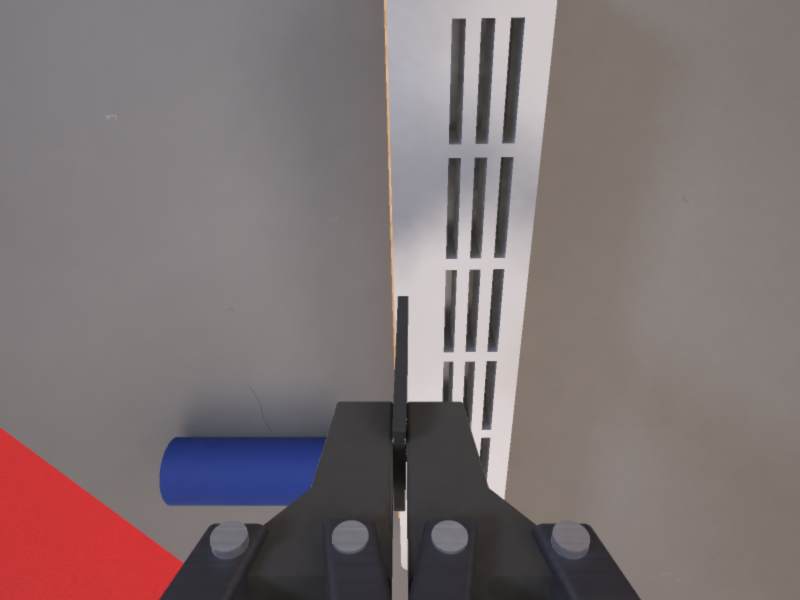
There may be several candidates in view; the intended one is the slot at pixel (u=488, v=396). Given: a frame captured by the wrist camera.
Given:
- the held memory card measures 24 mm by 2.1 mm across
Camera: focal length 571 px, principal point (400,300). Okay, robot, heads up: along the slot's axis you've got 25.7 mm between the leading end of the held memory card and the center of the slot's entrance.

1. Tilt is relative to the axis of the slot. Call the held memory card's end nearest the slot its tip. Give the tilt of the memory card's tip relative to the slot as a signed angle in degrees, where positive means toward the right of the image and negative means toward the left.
+3°

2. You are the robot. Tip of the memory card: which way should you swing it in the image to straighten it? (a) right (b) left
b

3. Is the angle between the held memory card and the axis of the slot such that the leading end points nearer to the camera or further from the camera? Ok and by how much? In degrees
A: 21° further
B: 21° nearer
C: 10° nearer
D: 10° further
C

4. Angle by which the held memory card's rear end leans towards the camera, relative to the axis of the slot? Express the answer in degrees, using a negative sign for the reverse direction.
-10

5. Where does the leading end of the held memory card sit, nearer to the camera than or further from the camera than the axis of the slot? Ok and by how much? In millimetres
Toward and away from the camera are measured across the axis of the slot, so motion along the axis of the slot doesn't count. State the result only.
Nearer, 39.9 mm

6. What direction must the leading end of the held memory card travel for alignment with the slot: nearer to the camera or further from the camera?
Further

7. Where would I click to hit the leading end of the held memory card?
(403,339)

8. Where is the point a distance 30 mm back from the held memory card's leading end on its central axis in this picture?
(399,464)

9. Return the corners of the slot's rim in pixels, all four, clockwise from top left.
(486,361), (496,360), (491,429), (481,430)

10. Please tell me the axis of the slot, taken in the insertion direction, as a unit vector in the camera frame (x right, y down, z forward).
[0.00, -0.50, 0.87]

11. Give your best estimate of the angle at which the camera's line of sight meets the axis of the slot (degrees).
40°

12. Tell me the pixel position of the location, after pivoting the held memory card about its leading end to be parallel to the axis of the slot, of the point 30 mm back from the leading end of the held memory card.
(403,442)

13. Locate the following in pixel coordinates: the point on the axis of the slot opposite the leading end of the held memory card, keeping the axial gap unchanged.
(503,465)

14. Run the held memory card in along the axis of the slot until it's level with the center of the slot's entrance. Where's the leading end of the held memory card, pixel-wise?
(402,281)
